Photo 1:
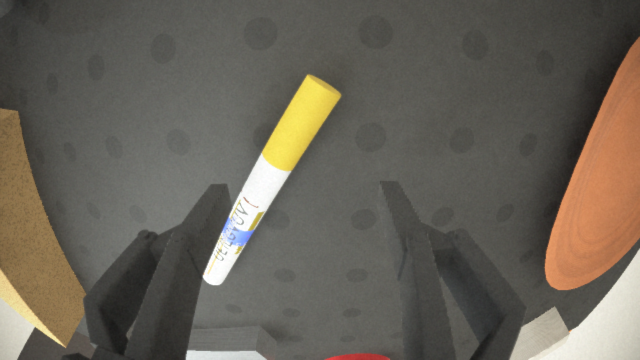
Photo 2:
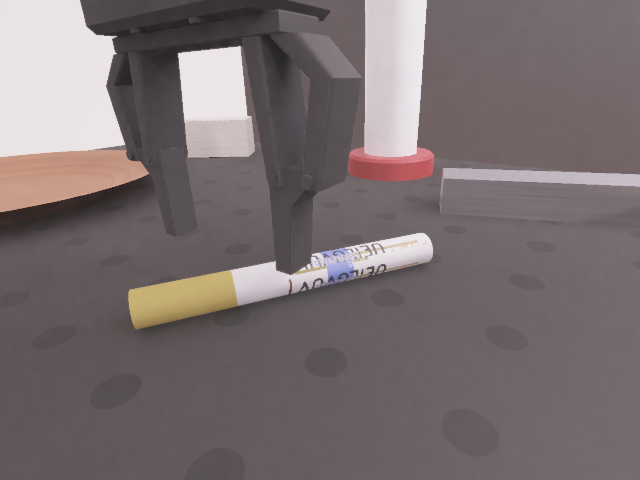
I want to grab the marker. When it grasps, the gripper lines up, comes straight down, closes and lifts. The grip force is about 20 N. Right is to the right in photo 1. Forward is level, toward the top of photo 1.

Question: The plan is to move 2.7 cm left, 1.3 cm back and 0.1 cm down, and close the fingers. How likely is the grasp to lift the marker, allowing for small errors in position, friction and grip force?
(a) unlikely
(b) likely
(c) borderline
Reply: a

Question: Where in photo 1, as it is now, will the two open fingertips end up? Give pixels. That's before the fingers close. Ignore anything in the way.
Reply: [186, 217] and [316, 218]

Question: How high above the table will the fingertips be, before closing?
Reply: 2.1 cm

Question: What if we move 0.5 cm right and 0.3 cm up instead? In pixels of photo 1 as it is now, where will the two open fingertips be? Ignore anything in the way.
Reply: [239, 200] and [391, 198]

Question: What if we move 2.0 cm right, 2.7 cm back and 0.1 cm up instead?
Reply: [279, 243] and [410, 239]

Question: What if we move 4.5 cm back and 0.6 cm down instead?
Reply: [248, 256] and [366, 255]

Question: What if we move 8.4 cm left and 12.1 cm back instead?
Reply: [168, 316] and [242, 327]
